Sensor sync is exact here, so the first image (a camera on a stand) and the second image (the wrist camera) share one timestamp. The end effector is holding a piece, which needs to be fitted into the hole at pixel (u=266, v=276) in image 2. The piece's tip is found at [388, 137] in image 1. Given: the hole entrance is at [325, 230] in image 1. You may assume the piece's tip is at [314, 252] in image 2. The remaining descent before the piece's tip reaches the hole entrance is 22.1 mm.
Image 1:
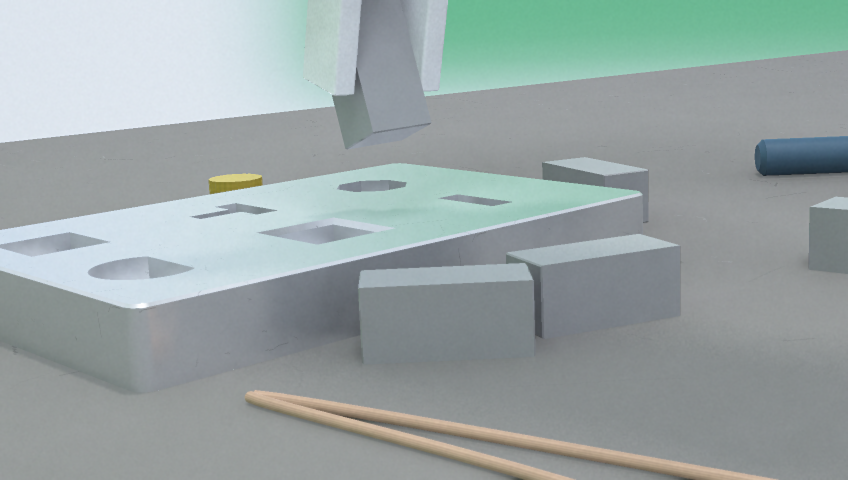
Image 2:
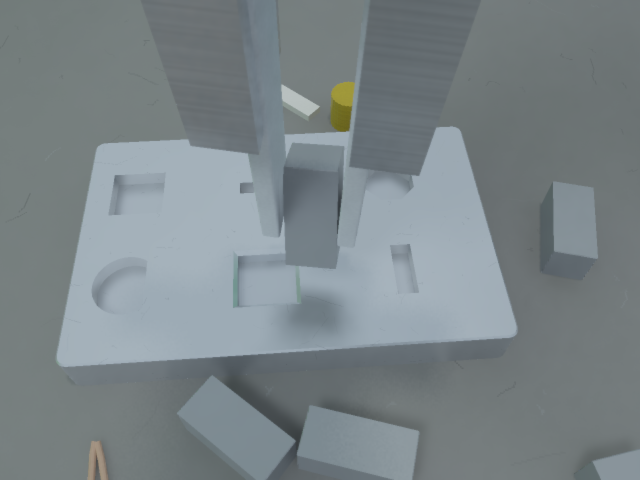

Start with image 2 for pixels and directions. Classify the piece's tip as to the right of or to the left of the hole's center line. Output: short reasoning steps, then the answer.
Tip at [314, 252], hole at [266, 276]
Gap along the axis ≈ 22.1 mm
Pushed straight in, it lands at [314, 284]
Its miss has a component of 47.3 px right
Scale that way ≈ 2.64 px/mm
Offset = 47.3 / 2.64 = 17.9 mm
So: right
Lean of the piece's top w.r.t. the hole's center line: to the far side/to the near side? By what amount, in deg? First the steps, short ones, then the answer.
Tip at [314, 252]
30 mm back along its center line: [314, 177]
If it were straight, that would be at [313, 198]
The difference has a component of 25.0 px to the far side
At about 2.48 px/mm, that's 25.0 / 2.48 = 10.1 mm
Its top leans asin(10.1 / 30) = 20° that way, so its tip points to the near side
So: far side, 20 degrees
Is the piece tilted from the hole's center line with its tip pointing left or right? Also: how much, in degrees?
left, 2 degrees
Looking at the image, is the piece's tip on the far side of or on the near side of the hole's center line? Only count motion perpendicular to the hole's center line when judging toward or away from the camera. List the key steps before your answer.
Image 2: tip at [314, 252], hole at [266, 276]
Image 1: tip at [388, 137], hole at [325, 230]
Let g be the gap along the axis, d the offset away from image 2's camera, and s the offset to the right in image 2
s ≈ 17.9 mm
In image 2 it looks 5.8 mm out along the axis: 0.52 g + 0.85 d - 0.06 s = 5.8
In image 1 it looks 23.0 mm out along the axis: 0.98 g + 0.15 d + 0.12 s = 23.0
Solving: g = 22.1 mm, d = -5.4 mm
So: near side
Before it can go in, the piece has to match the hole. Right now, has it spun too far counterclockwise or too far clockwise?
clockwise
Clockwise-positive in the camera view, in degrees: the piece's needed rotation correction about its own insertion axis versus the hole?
-12°
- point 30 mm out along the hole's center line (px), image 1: [319, 112]
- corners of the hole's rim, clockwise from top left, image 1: [264, 232], [332, 218], [387, 228], [318, 242]
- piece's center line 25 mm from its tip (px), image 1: [364, 43]
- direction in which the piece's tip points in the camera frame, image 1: [0.25, 0.97, -0.07]
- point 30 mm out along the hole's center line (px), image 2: [260, 230]
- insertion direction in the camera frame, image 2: [-0.01, 0.57, 0.82]
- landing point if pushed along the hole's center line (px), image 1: [392, 221]
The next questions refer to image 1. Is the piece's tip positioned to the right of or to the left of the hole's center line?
right
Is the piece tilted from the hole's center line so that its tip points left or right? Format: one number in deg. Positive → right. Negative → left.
11
